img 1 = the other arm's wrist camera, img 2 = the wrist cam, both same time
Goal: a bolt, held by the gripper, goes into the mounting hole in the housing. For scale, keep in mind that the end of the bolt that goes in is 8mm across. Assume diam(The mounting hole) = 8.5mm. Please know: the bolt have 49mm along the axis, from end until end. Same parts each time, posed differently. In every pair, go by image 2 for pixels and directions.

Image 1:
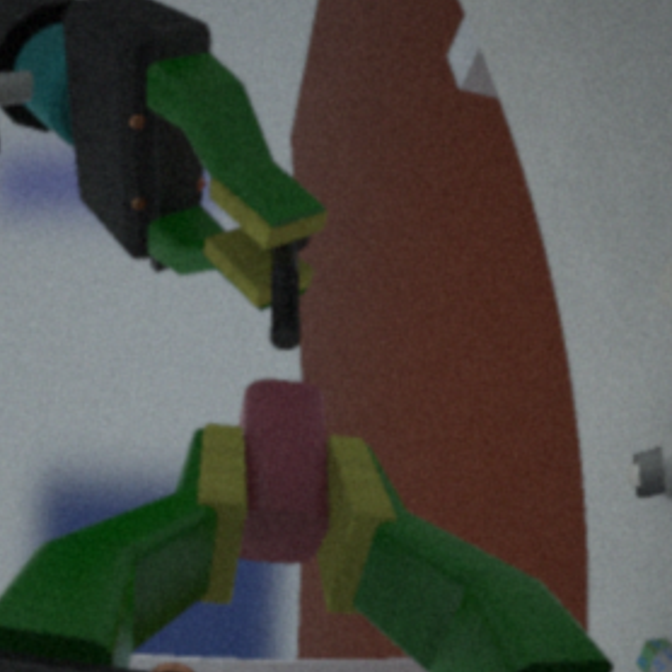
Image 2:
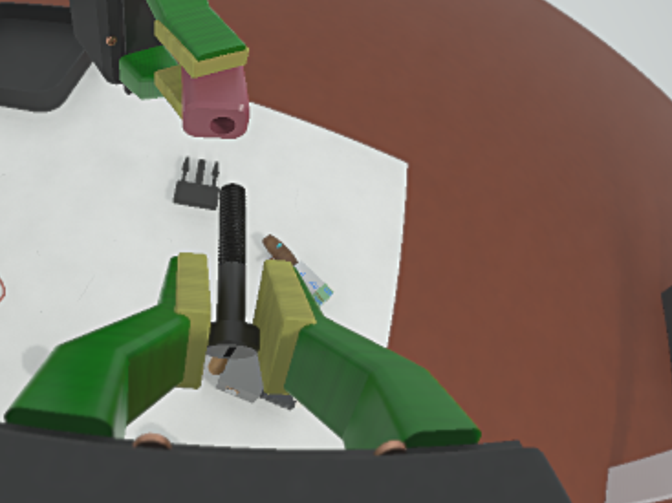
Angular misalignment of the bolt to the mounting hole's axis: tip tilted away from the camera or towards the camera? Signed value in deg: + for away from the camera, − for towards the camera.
0
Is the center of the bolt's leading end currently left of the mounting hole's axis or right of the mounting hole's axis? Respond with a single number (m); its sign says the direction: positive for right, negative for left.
0.0015
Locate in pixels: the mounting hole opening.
x=222, y=125
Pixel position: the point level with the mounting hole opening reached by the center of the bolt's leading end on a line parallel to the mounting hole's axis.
x=227, y=129
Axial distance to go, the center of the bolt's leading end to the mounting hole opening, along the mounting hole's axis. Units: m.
0.0252 m

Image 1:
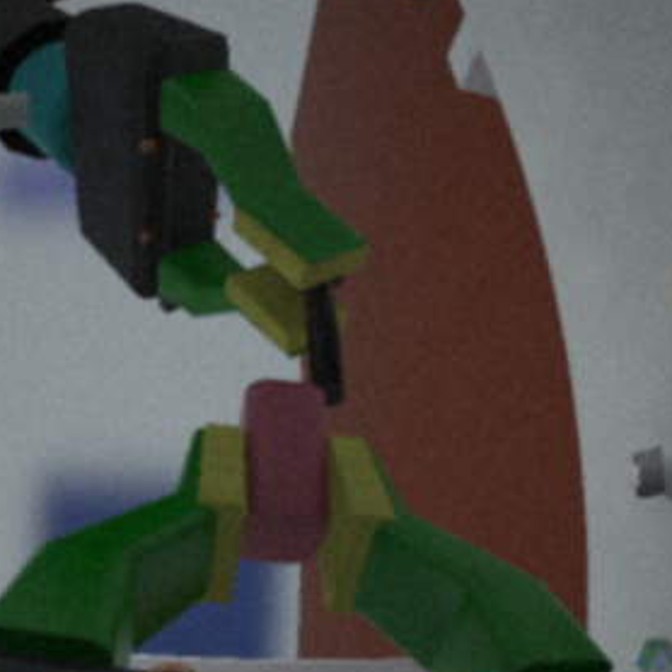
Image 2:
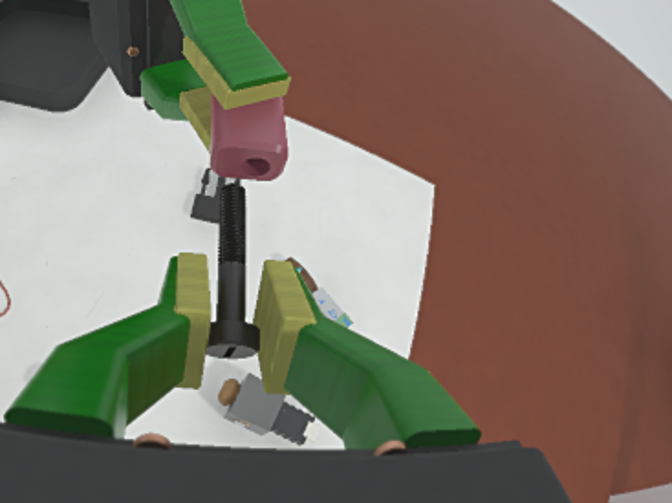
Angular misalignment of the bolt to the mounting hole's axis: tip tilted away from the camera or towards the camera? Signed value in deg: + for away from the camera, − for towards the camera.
0
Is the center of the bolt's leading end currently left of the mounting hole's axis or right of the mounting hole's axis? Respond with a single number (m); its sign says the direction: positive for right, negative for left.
-0.0069
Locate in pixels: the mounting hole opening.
x=255, y=167
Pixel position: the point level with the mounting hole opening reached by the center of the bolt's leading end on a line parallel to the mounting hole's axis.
x=232, y=184
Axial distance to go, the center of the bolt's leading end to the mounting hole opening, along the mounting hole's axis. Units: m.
0.0020 m

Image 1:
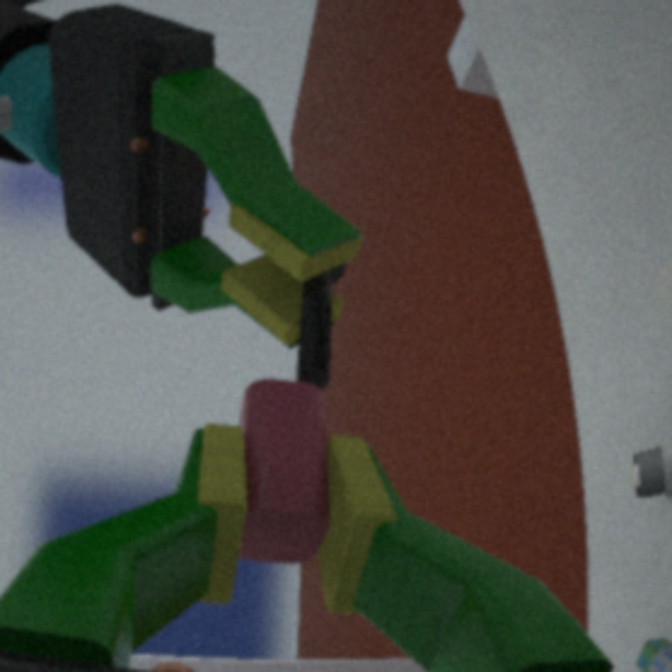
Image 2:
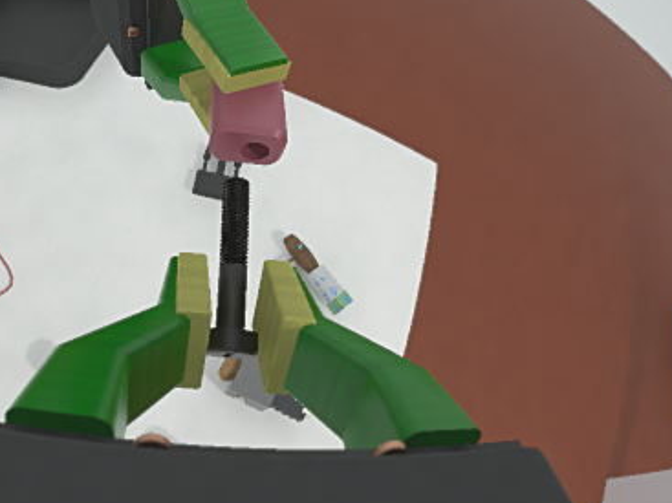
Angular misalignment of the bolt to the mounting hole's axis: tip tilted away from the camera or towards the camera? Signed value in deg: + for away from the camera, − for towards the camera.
-5
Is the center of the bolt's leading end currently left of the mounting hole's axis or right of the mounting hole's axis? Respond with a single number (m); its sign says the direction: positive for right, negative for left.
-0.0054
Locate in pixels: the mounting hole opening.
x=254, y=151
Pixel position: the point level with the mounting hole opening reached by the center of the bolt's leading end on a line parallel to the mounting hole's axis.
x=236, y=162
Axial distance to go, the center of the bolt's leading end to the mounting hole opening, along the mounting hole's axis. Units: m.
0.0070 m

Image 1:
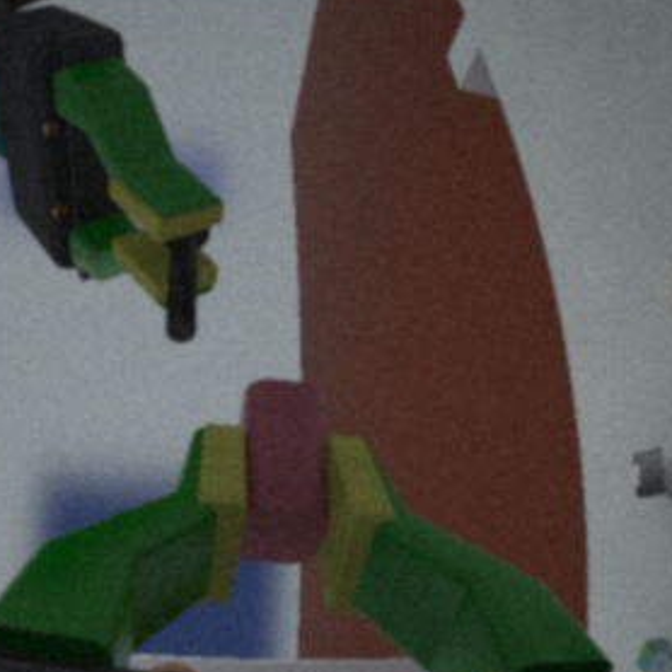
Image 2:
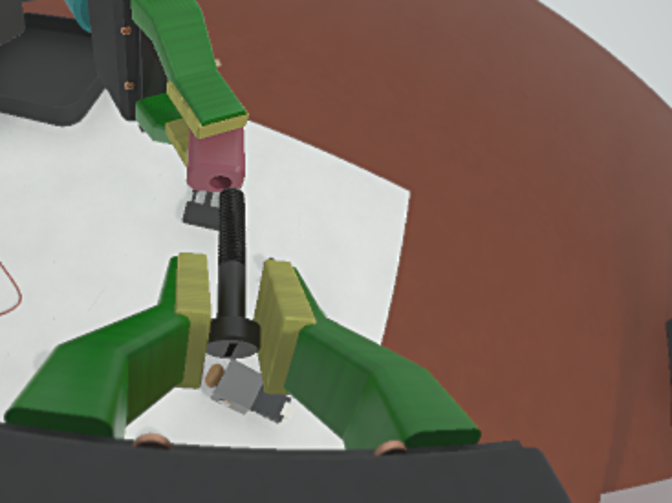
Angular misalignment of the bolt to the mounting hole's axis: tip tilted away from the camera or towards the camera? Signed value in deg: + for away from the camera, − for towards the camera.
4
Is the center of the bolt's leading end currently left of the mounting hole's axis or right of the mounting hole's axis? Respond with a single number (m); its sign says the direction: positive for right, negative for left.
0.0037
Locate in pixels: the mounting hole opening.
x=220, y=182
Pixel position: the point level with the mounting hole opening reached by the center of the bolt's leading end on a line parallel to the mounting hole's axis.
x=231, y=139
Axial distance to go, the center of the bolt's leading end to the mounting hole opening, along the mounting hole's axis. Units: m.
0.0230 m

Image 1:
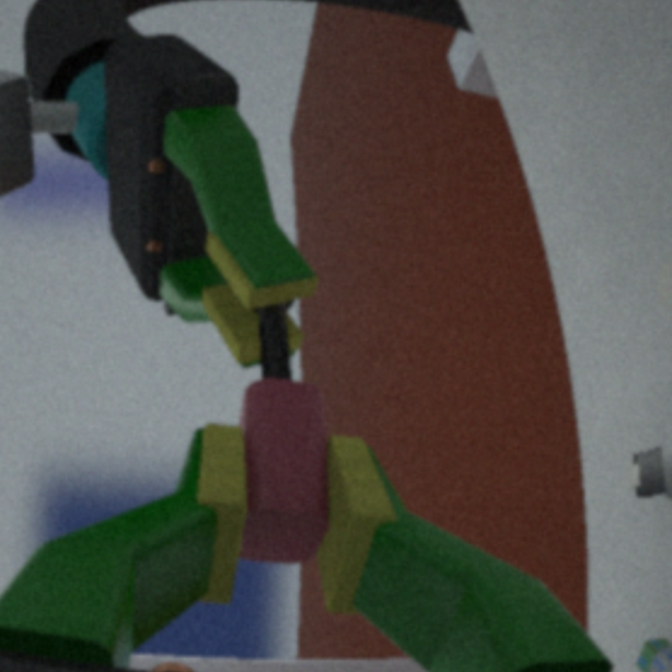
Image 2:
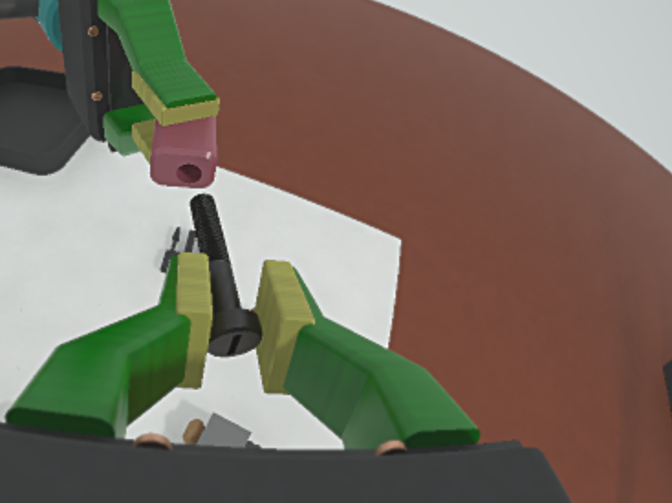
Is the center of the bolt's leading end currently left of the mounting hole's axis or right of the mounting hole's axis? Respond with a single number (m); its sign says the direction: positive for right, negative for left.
0.0043
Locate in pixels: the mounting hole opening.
x=188, y=173
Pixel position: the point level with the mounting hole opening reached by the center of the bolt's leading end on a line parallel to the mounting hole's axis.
x=202, y=174
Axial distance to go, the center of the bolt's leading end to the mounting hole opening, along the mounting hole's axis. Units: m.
0.0127 m

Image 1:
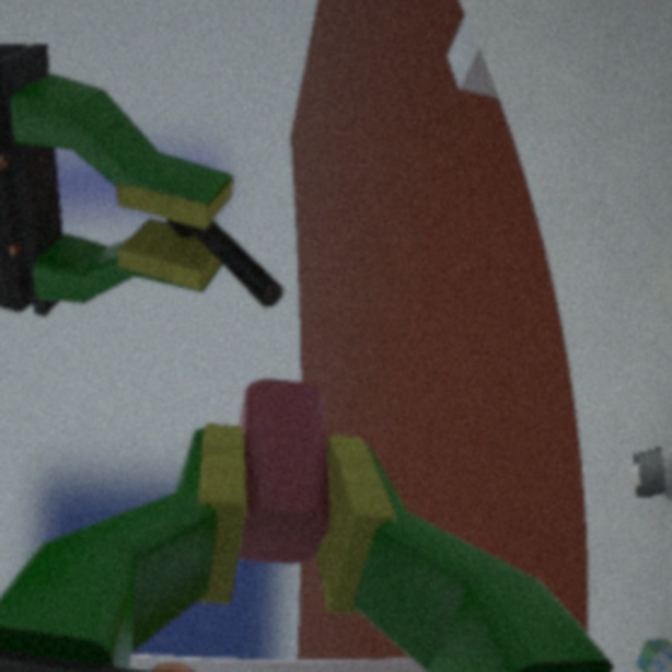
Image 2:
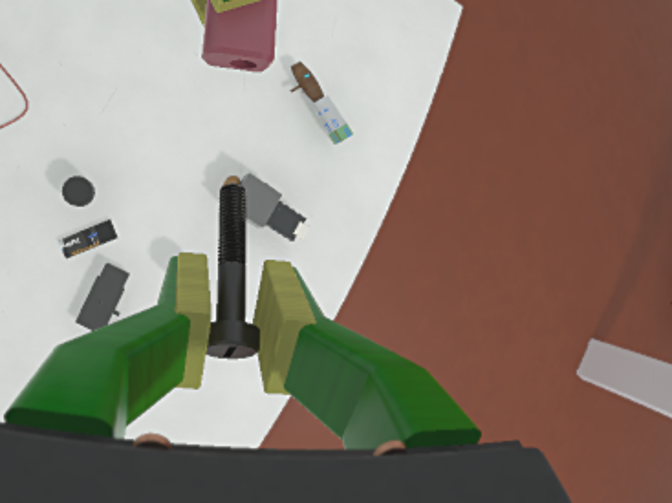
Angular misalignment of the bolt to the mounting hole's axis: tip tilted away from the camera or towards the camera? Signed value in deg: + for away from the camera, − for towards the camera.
33
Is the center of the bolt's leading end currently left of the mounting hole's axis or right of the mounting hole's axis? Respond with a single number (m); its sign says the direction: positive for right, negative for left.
0.0004
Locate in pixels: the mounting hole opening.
x=243, y=64
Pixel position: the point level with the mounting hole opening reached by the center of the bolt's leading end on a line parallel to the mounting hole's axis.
x=244, y=62
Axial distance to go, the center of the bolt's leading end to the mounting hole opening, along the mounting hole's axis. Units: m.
0.0400 m
